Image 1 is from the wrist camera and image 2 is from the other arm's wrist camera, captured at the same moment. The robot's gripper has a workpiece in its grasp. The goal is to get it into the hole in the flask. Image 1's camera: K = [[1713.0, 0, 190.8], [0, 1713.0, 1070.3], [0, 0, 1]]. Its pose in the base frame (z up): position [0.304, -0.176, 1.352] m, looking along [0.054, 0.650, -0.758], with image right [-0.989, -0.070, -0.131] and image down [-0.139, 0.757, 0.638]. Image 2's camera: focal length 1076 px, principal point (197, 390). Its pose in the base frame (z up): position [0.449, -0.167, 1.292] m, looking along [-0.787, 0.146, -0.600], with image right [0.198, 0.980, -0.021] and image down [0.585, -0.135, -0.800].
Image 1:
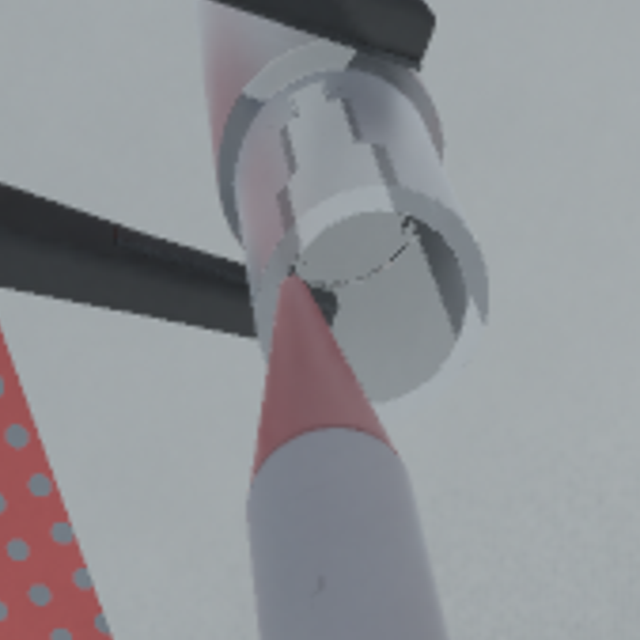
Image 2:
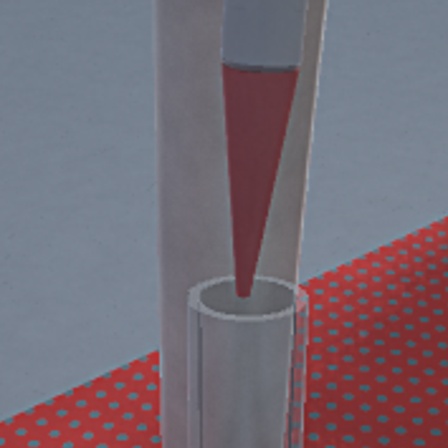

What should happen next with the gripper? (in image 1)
Swing the workpiece's back end 3° towards the camera, pivoting on its leading end. Move the workpiece 5.9 mm right and 5.0 mm away from the camera. Then slide it straight in.
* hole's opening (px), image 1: (372, 311)
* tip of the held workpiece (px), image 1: (292, 289)
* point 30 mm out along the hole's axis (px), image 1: (417, 465)
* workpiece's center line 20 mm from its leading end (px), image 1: (312, 404)
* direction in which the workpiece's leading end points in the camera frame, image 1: [-0.03, -0.73, 0.68]
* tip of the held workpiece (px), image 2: (243, 295)
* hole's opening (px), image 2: (247, 296)
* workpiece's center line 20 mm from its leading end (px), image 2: (252, 166)
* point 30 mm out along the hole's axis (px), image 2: (250, 109)
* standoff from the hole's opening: 3.4 mm
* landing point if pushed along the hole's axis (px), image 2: (242, 315)
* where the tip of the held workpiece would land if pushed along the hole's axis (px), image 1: (289, 274)
